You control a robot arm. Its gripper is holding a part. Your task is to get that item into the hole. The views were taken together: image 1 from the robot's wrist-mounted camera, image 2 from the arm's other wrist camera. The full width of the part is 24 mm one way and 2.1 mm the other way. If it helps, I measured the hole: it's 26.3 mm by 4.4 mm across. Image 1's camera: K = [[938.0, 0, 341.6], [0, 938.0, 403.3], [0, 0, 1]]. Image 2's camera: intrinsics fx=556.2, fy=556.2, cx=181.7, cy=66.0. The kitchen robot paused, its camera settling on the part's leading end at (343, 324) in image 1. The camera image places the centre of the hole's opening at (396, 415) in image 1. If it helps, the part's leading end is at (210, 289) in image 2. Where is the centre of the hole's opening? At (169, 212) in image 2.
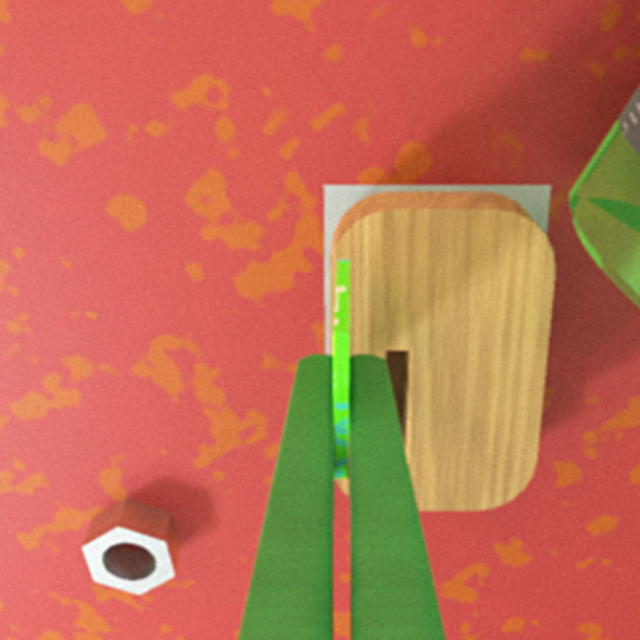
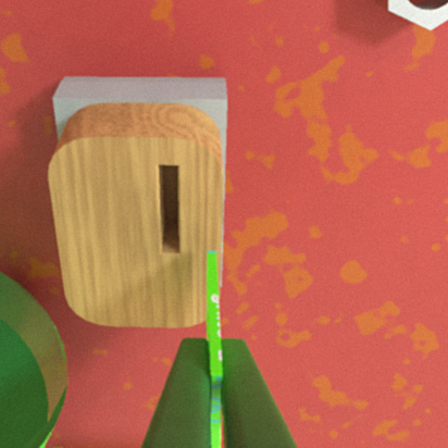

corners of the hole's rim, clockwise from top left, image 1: (385, 350), (409, 350), (405, 477), (383, 477)
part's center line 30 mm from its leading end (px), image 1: (341, 402)
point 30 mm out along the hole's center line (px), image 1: (406, 495)
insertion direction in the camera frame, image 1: [0.00, -0.41, 0.91]
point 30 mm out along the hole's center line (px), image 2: (160, 322)
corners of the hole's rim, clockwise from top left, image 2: (158, 166), (177, 166), (179, 254), (161, 254)
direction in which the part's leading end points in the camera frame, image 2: [0.02, -0.40, 0.92]
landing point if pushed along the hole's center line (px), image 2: (210, 274)
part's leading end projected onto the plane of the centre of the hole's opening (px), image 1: (343, 316)
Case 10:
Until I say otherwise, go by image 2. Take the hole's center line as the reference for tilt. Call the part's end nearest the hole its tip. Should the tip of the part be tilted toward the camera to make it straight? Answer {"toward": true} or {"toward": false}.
{"toward": true}
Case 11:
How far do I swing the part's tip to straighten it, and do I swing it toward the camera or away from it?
2.9°, toward the camera
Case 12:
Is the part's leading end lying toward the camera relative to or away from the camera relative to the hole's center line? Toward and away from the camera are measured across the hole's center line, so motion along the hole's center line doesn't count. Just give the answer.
away
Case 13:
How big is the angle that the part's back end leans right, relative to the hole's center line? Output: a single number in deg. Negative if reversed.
0.7
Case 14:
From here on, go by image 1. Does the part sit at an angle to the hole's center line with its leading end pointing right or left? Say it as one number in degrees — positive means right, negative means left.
0.9
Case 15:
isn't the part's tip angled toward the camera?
yes
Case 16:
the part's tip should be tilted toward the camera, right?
no
